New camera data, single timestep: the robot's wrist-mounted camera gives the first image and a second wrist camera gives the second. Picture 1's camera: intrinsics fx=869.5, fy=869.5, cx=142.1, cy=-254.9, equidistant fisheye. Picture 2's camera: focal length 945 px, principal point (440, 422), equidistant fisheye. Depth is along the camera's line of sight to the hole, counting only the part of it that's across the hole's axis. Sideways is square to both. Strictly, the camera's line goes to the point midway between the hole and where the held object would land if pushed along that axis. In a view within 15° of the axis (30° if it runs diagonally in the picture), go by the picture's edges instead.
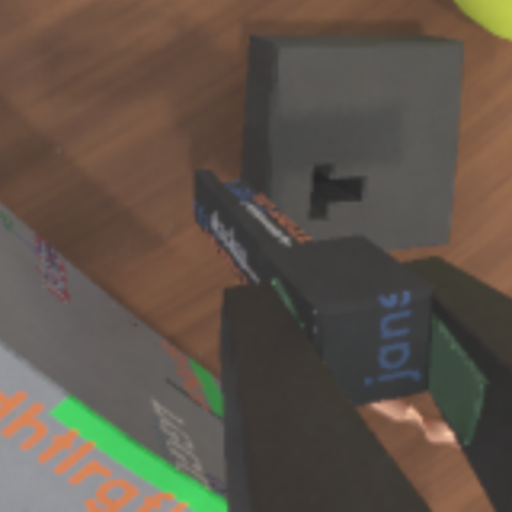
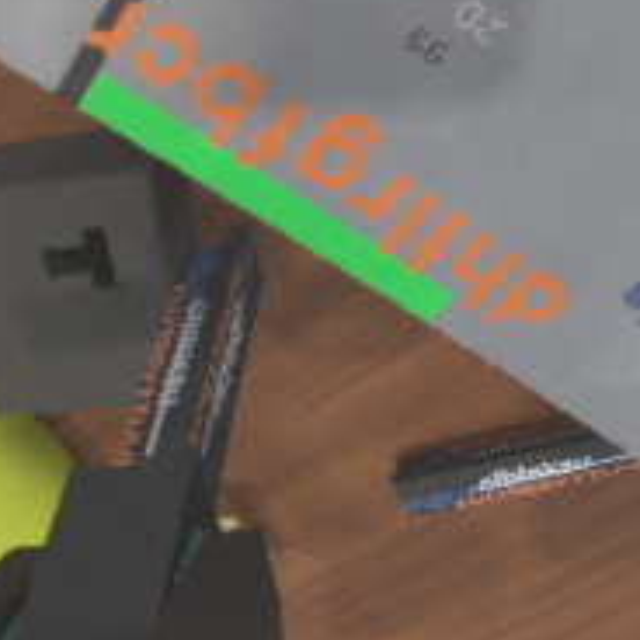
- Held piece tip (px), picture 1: (220, 192)
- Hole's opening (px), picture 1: (338, 191)
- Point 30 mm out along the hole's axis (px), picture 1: (390, 225)
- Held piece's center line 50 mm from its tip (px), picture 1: (287, 264)
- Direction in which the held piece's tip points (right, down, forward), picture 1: [-0.14, 0.24, 0.96]
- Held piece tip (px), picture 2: (225, 255)
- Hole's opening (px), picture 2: (77, 261)
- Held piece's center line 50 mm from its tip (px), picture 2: (169, 445)
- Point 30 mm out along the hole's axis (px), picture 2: (26, 360)
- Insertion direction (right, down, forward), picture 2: [-0.03, -0.65, 0.76]
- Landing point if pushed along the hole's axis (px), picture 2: (226, 252)
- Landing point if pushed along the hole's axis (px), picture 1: (219, 191)

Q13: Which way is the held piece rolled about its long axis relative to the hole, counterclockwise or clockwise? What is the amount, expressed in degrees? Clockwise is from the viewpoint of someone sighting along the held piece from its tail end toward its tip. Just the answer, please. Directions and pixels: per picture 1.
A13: Counterclockwise, 4 deg

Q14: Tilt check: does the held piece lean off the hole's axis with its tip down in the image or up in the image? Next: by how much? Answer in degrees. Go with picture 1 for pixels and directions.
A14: 0 deg
